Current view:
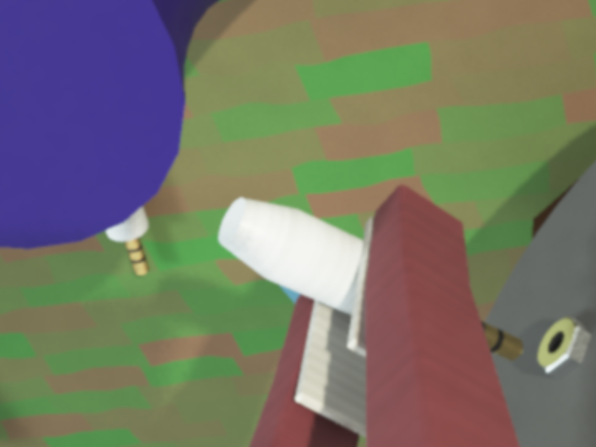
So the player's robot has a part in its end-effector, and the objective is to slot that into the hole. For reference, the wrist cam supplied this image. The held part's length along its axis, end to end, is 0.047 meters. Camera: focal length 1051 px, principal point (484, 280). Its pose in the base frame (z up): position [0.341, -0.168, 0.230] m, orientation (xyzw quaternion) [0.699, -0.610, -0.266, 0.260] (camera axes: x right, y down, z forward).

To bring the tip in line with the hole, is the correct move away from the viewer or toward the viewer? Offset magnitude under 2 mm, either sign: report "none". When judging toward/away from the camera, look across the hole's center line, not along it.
Away
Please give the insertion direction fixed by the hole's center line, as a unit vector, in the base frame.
[-0.53, -0.85, 0.00]
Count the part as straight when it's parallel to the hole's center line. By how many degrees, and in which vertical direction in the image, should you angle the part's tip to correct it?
5° down
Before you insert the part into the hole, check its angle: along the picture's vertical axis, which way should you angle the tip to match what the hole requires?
Down
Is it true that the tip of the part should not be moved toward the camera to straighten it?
No
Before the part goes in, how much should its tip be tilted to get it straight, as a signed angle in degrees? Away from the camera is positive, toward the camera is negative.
-9°
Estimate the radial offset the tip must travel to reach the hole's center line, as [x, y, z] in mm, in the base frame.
[0.2, -0.1, -6.0]
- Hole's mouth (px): (555, 342)
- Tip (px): (517, 350)
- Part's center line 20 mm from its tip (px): (408, 301)
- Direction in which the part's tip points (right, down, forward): [0.75, 0.37, 0.54]
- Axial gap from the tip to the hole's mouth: 7 mm
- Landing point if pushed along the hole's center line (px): (554, 372)
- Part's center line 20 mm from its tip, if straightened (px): (406, 284)
